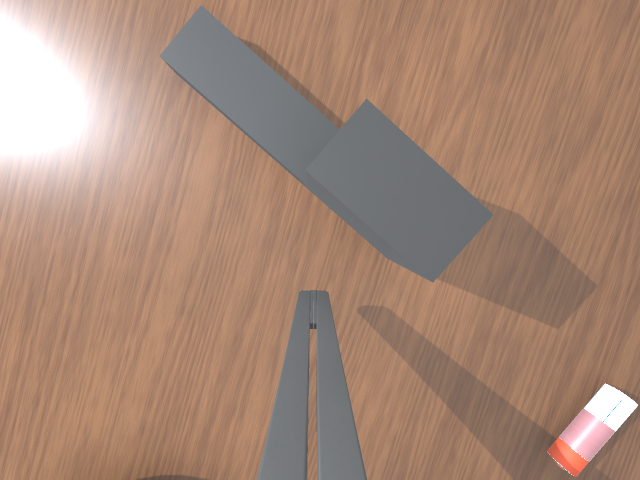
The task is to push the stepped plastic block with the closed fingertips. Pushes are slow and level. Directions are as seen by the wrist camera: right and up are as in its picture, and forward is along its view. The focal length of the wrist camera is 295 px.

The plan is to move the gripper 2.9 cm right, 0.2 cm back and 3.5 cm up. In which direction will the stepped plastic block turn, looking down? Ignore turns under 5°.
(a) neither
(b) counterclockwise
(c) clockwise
b

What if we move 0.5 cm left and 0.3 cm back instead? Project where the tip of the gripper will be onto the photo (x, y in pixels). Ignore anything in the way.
(302, 293)

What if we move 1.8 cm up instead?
(313, 253)

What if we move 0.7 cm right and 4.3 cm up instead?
(328, 199)
